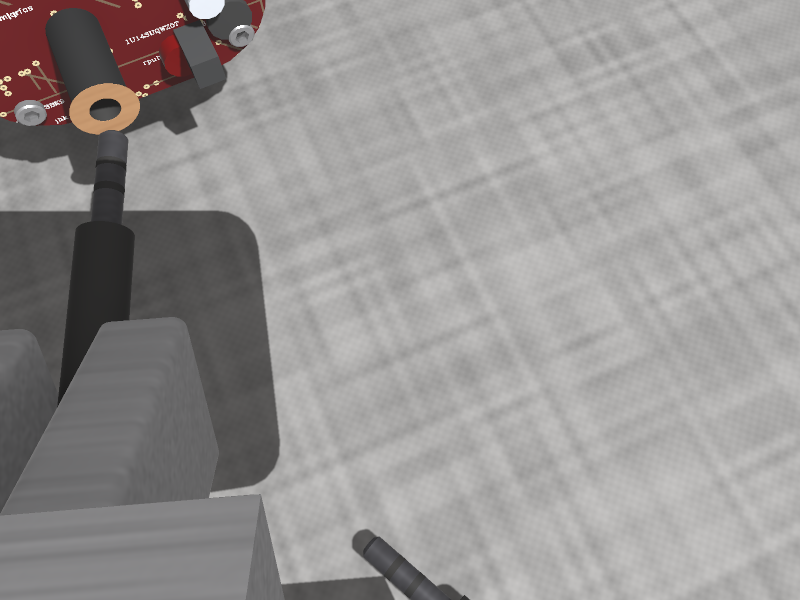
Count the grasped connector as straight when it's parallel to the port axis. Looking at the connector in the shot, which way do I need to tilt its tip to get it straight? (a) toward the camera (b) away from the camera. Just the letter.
b
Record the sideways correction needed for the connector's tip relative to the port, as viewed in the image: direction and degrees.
Left, 21°
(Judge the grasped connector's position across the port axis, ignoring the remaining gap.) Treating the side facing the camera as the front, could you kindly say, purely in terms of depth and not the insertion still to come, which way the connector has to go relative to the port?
Toward the front
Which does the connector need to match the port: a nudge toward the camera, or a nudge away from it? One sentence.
It needs a nudge toward the camera.
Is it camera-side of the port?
No.
